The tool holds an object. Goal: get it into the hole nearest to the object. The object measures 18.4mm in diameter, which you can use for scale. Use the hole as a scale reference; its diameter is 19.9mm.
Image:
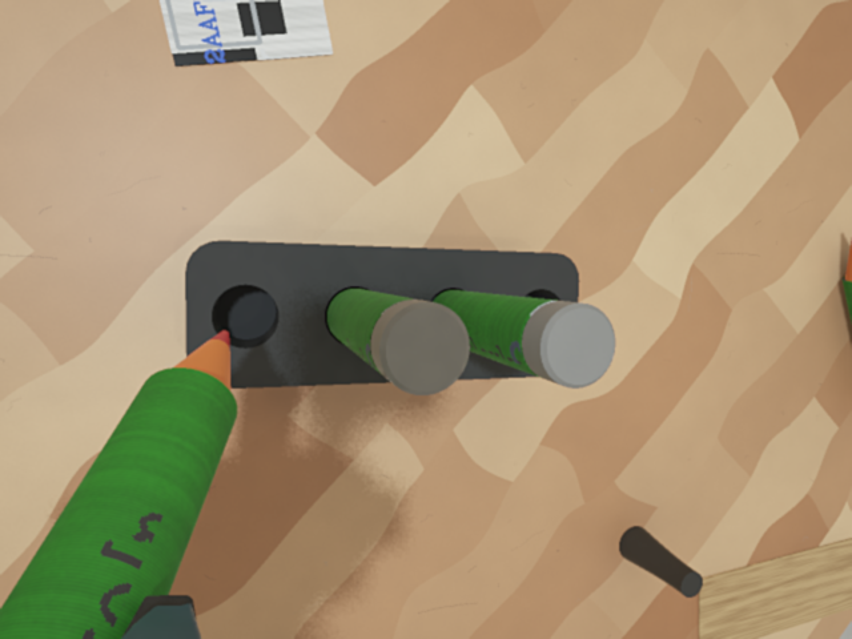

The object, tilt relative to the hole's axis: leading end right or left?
Right
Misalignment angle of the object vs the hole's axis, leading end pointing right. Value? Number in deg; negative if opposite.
14
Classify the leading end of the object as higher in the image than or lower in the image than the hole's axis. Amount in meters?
0.0003 m lower
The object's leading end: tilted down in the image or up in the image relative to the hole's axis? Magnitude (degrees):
28° up
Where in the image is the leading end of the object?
[225, 334]
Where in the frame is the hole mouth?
[245, 316]
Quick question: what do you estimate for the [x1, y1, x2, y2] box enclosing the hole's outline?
[211, 284, 278, 348]
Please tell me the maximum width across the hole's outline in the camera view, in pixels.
67
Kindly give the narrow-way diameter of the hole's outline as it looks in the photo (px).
64
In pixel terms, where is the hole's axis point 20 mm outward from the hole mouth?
[244, 322]
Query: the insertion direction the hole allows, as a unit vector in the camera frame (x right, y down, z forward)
[-0.30, -0.08, 0.95]
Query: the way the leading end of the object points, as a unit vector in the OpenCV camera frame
[-0.02, -0.54, 0.84]
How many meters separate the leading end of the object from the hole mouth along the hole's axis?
Can't tell exactly when looking along the axis: probably 0.0380 to 0.0570 m. A side view would settle it.
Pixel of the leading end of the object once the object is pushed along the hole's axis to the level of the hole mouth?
[231, 318]
